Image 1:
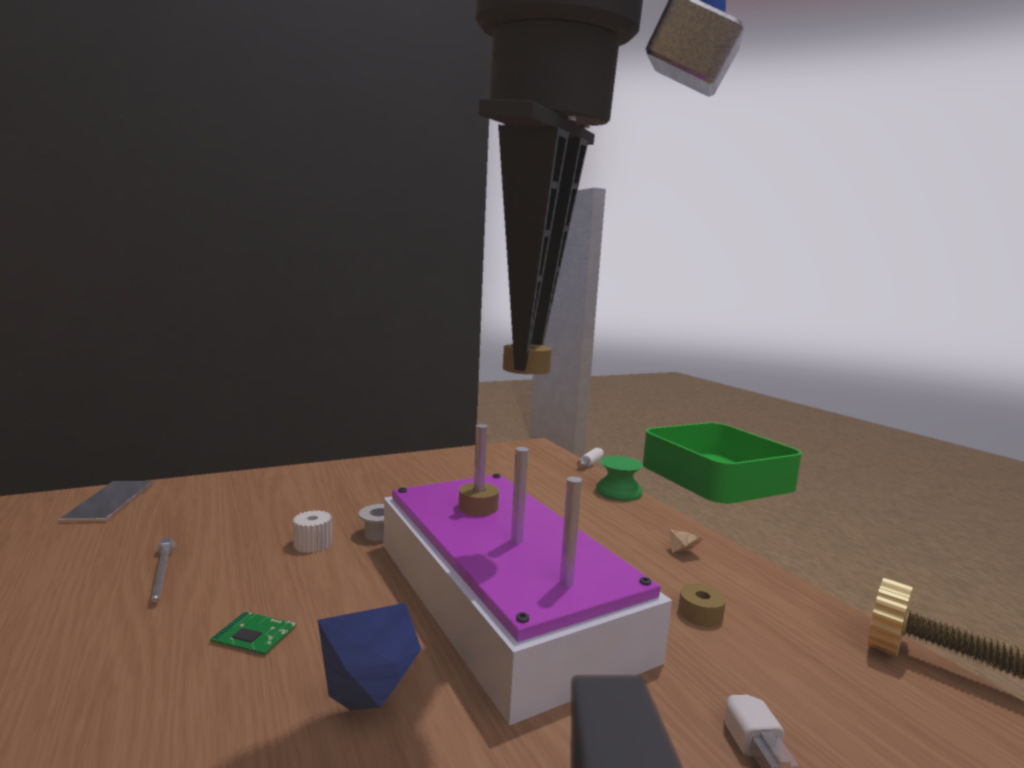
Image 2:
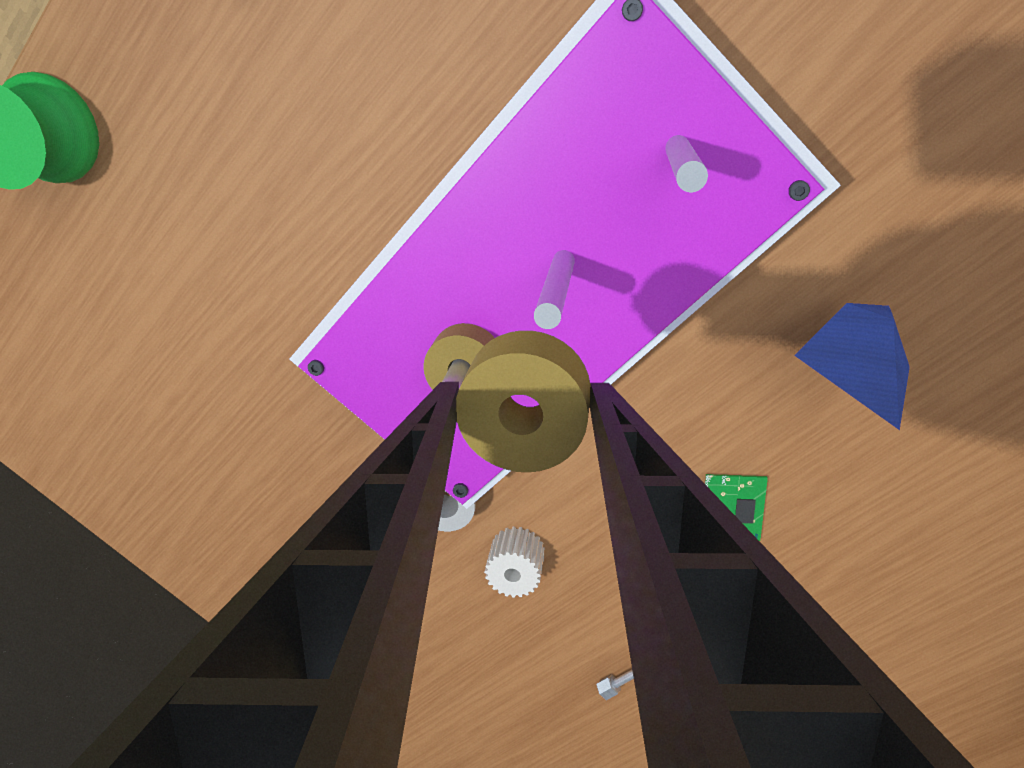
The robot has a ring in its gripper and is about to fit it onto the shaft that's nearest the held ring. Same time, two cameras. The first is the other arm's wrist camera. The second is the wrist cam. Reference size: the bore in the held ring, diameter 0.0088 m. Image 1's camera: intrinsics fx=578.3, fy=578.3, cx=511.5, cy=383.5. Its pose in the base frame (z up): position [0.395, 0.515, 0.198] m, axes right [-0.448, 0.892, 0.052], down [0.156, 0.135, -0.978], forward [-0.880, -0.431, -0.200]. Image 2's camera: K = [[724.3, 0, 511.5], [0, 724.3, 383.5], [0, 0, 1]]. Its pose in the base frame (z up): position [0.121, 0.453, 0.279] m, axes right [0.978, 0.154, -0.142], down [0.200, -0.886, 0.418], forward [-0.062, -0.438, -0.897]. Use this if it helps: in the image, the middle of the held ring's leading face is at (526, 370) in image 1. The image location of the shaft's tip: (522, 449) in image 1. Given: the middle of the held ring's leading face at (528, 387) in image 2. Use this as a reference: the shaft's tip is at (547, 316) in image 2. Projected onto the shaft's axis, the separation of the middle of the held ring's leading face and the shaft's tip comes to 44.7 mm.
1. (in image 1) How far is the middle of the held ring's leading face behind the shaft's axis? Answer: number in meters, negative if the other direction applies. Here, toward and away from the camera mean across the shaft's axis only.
0.000
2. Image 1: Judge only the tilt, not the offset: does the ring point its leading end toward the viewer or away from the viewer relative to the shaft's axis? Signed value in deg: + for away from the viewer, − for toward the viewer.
0
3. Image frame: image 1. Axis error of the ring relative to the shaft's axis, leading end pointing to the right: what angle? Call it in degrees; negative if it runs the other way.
0
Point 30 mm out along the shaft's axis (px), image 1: (525, 396)
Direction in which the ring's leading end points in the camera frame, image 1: [-0.05, 0.98, 0.20]
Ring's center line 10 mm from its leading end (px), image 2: (522, 409)
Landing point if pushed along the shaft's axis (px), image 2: (549, 316)
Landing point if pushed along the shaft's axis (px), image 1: (521, 449)
